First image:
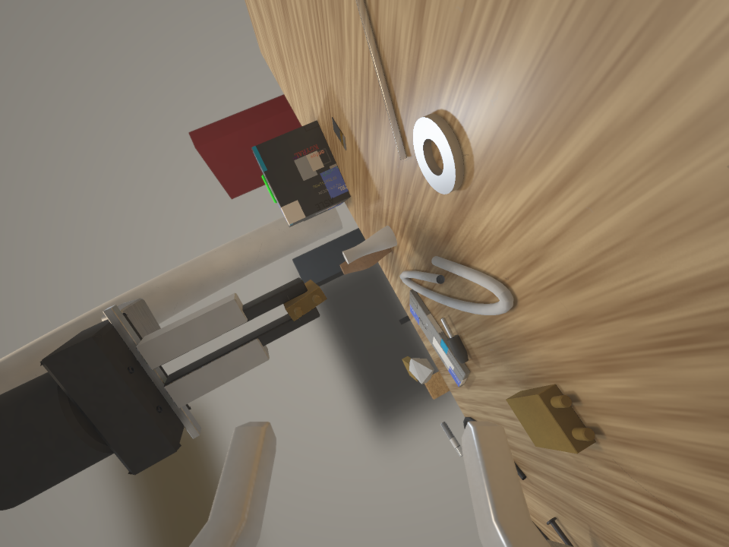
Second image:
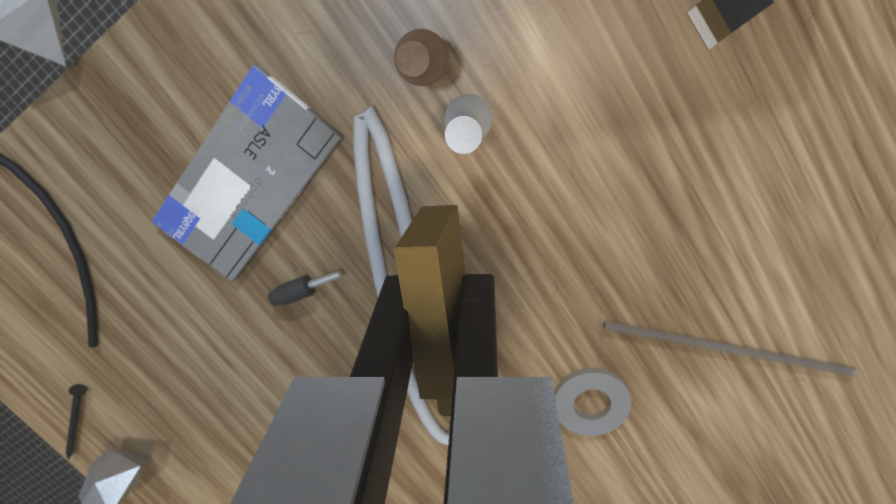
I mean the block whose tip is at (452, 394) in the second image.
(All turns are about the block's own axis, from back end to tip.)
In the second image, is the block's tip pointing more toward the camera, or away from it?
Away
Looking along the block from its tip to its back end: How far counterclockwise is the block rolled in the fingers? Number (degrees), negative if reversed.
7.1
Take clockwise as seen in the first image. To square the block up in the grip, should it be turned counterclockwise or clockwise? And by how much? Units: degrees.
7.1° clockwise
